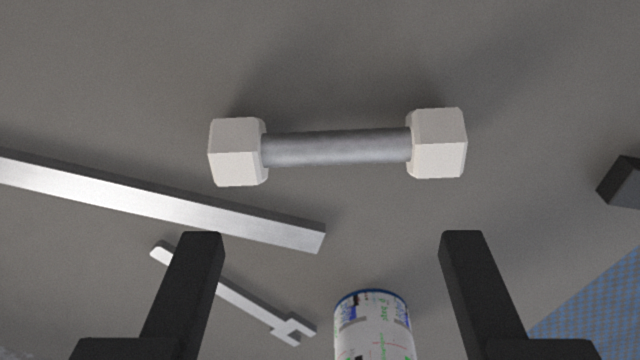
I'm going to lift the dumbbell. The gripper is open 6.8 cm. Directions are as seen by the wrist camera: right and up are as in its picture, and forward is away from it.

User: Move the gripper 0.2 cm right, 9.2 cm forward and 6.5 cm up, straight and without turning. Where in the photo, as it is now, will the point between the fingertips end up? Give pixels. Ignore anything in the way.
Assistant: [329, 96]

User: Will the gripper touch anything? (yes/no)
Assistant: no
